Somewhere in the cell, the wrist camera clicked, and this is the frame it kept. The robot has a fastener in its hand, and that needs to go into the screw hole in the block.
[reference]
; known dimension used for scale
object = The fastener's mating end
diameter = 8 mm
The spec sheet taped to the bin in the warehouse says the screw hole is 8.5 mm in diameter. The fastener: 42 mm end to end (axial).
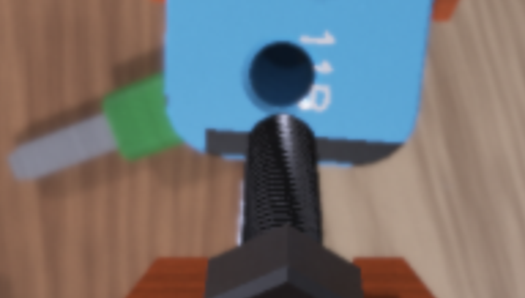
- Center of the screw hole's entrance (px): (282, 76)
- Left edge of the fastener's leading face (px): (246, 146)
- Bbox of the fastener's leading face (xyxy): [246, 112, 316, 178]
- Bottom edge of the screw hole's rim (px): (281, 109)
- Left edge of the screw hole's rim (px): (248, 75)
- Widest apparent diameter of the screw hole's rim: 67 px
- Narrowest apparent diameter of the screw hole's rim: 66 px
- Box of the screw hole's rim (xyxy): [248, 42, 315, 109]
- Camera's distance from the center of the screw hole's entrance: 14.6 cm
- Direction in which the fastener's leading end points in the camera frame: [0.02, -0.52, 0.85]

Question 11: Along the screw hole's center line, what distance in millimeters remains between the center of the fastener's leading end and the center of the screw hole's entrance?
Unclear when looking along the axis: probably 15 to 31 mm. A side view would help.
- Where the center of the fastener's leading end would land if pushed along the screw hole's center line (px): (287, 96)

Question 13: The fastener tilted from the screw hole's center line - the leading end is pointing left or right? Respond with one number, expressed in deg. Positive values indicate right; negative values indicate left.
-2

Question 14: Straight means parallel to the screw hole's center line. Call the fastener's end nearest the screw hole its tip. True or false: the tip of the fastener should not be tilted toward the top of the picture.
True

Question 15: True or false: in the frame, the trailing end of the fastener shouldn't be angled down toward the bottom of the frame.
True

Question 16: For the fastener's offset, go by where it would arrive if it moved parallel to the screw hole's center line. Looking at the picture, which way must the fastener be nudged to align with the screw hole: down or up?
Up

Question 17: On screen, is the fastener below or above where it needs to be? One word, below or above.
below
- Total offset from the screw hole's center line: 3 mm
